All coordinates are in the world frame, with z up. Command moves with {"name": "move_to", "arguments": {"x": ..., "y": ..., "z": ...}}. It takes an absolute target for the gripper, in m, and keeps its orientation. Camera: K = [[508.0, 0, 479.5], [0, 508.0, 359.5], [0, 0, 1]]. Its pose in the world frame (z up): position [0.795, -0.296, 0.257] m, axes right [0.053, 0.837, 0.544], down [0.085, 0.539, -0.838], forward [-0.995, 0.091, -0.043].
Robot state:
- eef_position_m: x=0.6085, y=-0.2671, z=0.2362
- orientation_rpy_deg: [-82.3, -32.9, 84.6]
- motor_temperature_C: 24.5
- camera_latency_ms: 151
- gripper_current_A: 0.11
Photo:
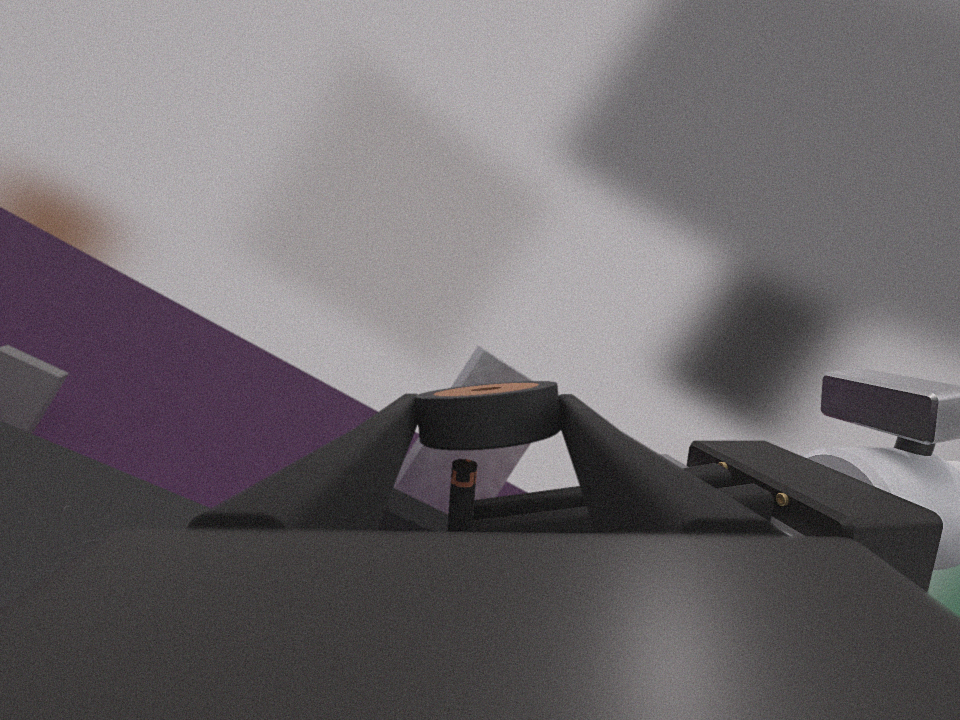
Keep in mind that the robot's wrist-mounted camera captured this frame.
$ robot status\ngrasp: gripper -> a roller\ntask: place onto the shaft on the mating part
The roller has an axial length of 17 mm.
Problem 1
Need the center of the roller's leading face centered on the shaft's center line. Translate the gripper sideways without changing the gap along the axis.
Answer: {"name": "move_to", "arguments": {"x": 0.6055, "y": -0.2744, "z": 0.2325}}

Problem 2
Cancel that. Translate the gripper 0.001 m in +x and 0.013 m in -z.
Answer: {"name": "move_to", "arguments": {"x": 0.6095, "y": -0.2671, "z": 0.2232}}
